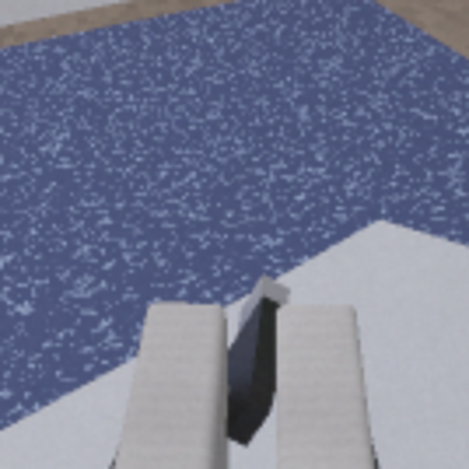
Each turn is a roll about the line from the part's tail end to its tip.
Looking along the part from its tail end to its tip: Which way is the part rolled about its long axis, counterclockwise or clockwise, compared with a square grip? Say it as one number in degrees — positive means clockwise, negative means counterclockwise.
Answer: 28.9
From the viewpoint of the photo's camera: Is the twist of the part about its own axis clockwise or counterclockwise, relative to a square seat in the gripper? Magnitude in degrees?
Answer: Clockwise, 28.9 degrees
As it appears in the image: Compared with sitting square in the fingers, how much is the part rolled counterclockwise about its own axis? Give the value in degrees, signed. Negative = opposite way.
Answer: -28.9
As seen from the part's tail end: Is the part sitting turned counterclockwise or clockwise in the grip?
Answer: Clockwise
